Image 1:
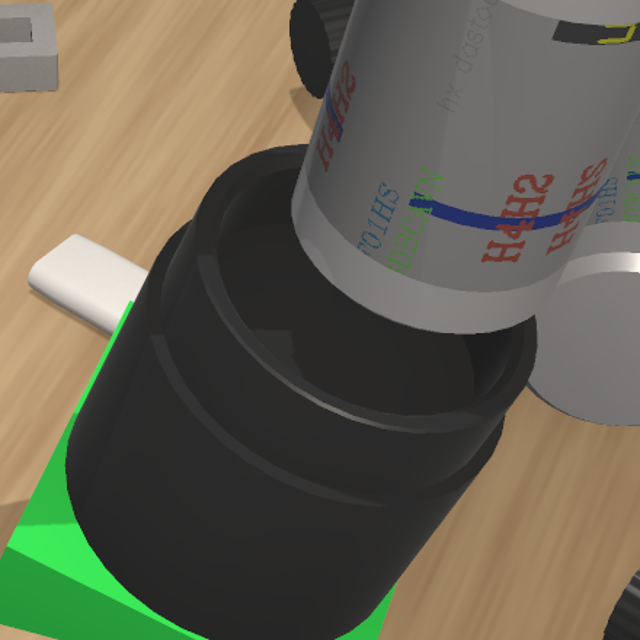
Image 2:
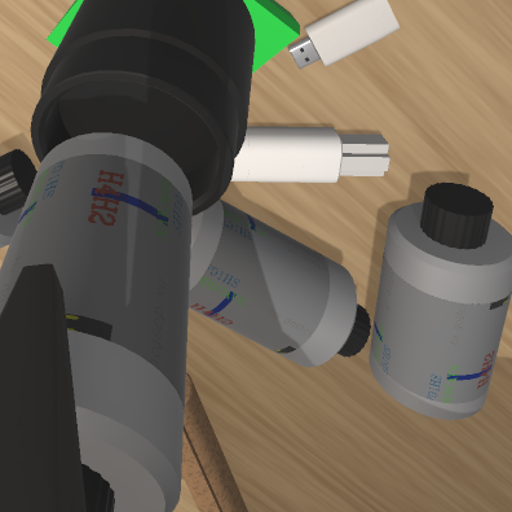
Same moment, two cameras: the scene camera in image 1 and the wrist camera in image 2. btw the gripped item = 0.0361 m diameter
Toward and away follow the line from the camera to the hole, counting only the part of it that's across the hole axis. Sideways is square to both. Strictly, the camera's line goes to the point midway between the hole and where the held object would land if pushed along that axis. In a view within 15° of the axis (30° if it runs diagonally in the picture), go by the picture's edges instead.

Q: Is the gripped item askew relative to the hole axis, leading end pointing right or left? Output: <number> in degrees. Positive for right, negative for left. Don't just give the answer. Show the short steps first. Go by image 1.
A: Leading end at [422, 243]
30 mm back along its center line: [494, 61]
If it were straight, that would be at [528, 78]
The difference has a component of 37.5 px left
At about 8.38 px/mm, that's 37.5 / 8.38 = 4.5 mm
Its rear end leans asin(4.5 / 30) = 9° that way, so its leading end points right
So: 9
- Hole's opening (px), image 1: [371, 281]
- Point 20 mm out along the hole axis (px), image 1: [434, 178]
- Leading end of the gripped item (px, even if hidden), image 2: [113, 190]
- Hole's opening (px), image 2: [127, 154]
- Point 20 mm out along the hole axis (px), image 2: [107, 220]
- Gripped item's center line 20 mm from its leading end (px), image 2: [99, 257]
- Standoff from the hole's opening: 9.1 mm
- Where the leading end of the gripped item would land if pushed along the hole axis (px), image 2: [122, 162]
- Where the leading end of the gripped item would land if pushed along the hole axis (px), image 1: [394, 288]
